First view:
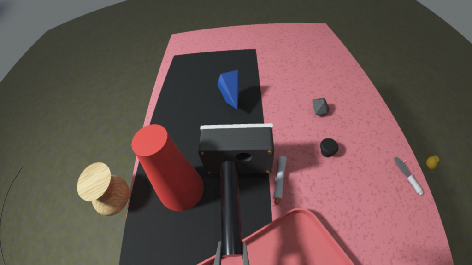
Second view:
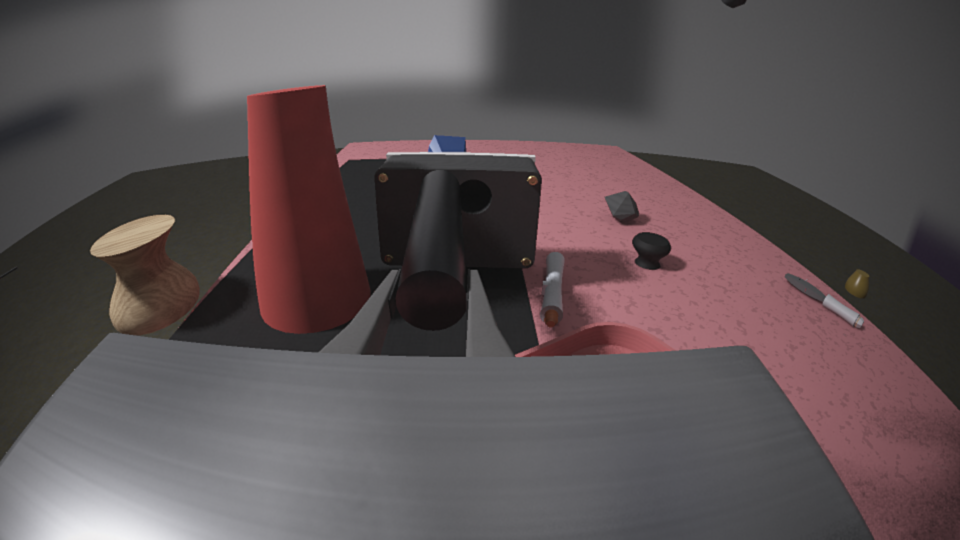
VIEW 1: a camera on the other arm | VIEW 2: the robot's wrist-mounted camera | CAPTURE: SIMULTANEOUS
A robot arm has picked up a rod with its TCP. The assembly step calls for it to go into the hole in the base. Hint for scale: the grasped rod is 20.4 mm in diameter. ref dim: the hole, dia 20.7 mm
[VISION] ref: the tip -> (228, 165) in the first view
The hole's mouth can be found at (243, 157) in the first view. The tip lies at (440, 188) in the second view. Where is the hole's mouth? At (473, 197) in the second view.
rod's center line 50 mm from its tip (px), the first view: (230, 205)
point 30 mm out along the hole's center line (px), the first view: (243, 178)
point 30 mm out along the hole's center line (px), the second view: (472, 216)
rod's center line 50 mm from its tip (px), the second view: (437, 226)
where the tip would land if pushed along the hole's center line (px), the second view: (443, 179)
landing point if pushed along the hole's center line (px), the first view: (229, 153)
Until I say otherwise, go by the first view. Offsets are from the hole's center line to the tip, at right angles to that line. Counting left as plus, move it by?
-17.8 mm
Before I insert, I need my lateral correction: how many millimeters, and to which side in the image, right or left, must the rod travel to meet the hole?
17.8 mm, right
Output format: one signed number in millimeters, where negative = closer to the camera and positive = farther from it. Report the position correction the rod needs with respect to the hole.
8.5
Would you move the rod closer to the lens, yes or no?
No
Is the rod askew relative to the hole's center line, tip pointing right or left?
left
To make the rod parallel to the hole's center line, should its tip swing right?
yes
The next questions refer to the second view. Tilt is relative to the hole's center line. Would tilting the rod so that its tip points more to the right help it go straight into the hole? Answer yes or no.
yes
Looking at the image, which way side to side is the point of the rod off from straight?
Left
